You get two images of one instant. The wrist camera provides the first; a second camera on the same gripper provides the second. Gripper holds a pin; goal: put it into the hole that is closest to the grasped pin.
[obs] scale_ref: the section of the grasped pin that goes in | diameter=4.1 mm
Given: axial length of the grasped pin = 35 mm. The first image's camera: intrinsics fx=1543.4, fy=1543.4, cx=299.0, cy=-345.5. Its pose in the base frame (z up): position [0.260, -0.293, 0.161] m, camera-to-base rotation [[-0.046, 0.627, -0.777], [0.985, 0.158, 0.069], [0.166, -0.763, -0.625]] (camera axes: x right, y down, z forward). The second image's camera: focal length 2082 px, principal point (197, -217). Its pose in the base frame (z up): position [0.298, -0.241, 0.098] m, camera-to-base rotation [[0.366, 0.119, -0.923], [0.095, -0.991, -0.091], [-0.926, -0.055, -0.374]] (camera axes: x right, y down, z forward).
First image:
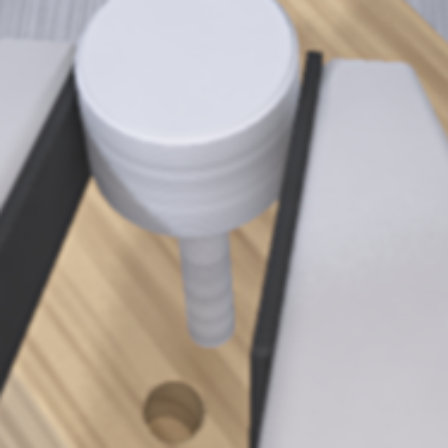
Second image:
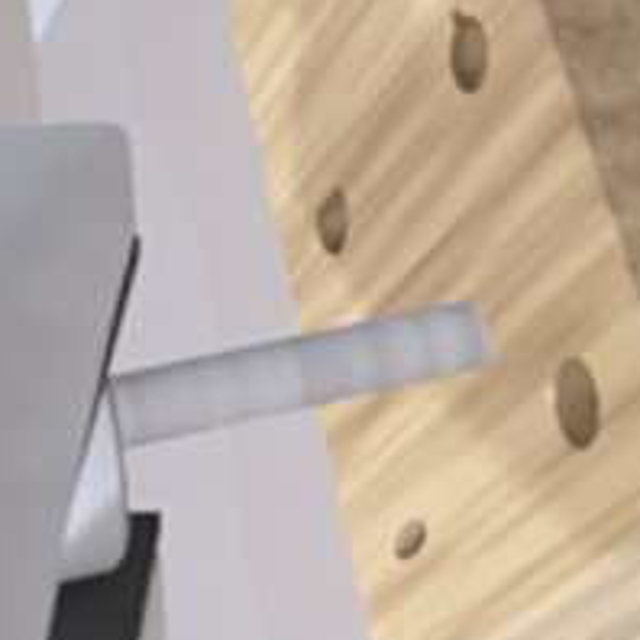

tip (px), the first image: (211, 325)
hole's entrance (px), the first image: (174, 409)
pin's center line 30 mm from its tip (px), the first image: (191, 95)
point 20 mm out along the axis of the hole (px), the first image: (205, 287)
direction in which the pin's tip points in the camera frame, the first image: [0.02, 0.82, 0.58]
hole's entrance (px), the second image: (572, 403)
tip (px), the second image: (475, 333)
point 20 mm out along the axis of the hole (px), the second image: (254, 424)
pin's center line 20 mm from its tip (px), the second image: (154, 404)
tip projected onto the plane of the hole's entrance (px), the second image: (525, 330)
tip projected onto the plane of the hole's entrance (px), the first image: (206, 344)
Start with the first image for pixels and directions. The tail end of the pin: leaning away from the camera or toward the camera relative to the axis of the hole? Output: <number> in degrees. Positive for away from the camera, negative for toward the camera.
+2
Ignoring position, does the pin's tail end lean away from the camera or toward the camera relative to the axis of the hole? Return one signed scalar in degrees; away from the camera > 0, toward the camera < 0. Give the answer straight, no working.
+2
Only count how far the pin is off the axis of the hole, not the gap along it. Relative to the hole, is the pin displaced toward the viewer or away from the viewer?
Away from the viewer
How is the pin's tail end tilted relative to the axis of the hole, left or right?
left
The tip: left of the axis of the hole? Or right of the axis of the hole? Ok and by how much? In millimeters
right, 1.2 mm
